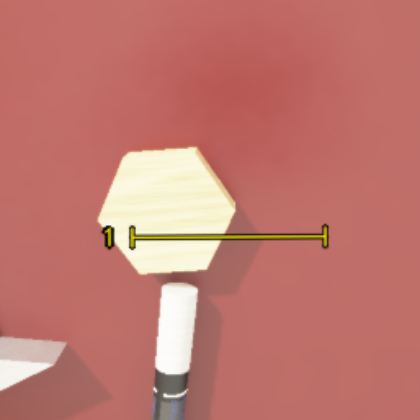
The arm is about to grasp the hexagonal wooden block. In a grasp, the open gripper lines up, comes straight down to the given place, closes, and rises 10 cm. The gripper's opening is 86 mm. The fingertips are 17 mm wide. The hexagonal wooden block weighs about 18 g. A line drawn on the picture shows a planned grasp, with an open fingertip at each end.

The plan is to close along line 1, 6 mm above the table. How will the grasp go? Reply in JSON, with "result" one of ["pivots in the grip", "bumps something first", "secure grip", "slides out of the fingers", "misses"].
{"result": "bumps something first"}
